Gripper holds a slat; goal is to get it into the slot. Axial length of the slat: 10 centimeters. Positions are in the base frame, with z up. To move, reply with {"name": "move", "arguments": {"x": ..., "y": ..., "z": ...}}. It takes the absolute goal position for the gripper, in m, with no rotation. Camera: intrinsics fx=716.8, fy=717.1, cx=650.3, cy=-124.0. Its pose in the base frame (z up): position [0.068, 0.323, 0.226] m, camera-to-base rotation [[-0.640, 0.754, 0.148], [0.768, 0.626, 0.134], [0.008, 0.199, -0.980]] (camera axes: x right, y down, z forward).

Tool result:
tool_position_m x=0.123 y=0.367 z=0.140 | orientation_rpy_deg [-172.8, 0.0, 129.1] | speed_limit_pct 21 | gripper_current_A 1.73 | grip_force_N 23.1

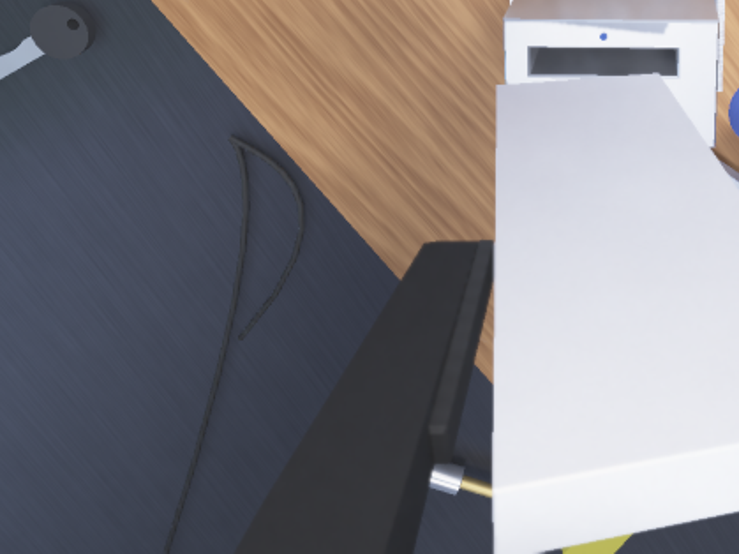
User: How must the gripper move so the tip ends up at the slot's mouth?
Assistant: {"name": "move", "arguments": {"x": 0.123, "y": 0.372, "z": 0.119}}
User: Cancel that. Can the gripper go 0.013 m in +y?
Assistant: {"name": "move", "arguments": {"x": 0.123, "y": 0.380, "z": 0.140}}
